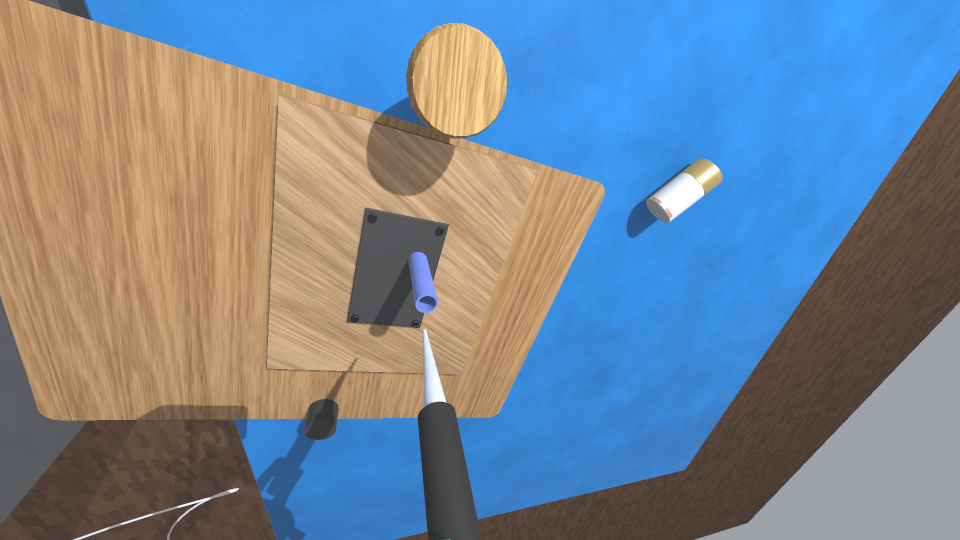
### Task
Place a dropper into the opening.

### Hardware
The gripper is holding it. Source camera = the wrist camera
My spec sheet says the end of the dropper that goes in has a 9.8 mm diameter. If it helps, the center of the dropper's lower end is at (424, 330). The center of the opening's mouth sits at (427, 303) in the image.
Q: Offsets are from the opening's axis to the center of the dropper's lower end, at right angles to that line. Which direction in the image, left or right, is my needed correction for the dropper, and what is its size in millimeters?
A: Right, 4.3 mm
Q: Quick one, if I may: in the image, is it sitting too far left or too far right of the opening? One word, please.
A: left
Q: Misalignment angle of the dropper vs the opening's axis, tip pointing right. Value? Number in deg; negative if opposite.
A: 1
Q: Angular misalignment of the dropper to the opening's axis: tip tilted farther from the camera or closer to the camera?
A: Farther
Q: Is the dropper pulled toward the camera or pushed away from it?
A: pulled
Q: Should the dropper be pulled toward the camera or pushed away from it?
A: pushed
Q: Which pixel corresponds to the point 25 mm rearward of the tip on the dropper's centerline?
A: (429, 363)
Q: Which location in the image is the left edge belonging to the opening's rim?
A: (417, 305)
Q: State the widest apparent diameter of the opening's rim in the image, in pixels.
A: 19
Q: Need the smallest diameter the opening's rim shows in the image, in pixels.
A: 15
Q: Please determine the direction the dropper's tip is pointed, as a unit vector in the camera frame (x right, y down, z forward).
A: [-0.23, -0.47, 0.85]
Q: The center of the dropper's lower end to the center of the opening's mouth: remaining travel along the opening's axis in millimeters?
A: 24.9 mm
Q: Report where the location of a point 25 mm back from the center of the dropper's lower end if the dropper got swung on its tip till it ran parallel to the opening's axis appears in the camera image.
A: (430, 364)
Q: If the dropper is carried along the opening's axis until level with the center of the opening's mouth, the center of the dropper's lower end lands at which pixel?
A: (419, 303)
